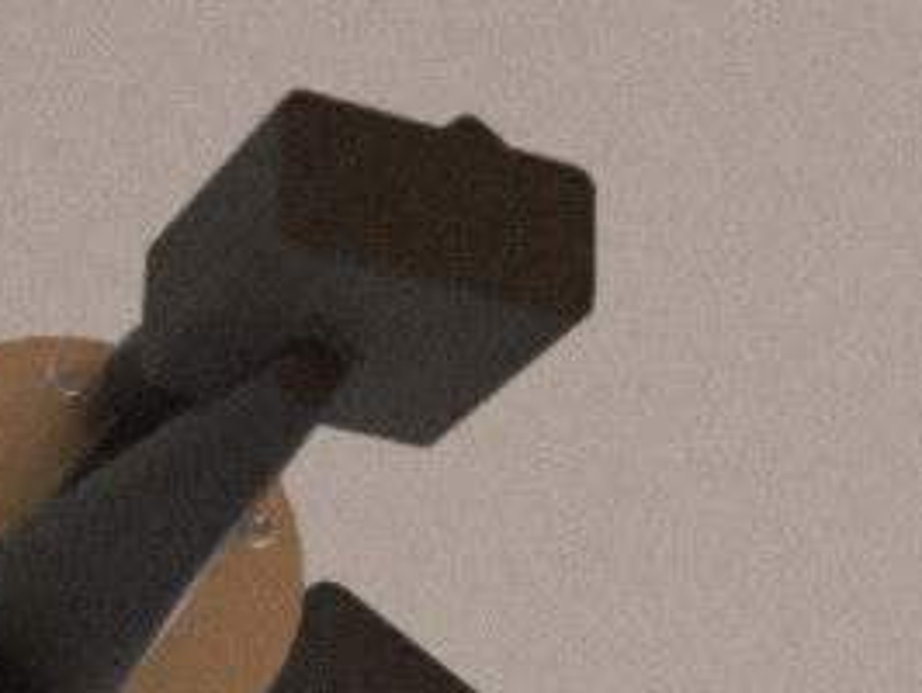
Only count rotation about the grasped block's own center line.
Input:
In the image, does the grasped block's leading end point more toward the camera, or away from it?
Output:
Toward
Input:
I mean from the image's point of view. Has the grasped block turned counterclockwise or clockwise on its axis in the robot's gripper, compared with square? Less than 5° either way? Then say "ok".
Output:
Counterclockwise
